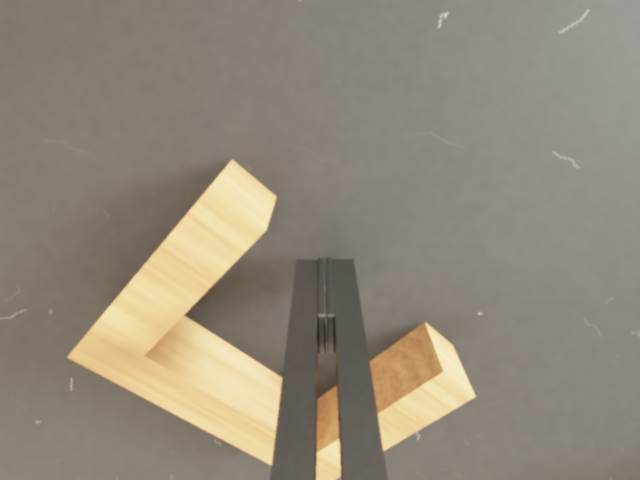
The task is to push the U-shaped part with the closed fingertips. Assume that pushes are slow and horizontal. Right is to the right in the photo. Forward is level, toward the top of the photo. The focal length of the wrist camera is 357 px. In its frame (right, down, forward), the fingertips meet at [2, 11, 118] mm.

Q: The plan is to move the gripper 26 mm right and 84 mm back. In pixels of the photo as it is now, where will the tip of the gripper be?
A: [382, 434]

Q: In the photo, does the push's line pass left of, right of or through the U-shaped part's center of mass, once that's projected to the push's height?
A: Right of it

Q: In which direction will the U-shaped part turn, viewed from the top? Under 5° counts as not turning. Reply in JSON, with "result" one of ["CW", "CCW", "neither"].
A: {"result": "CW"}
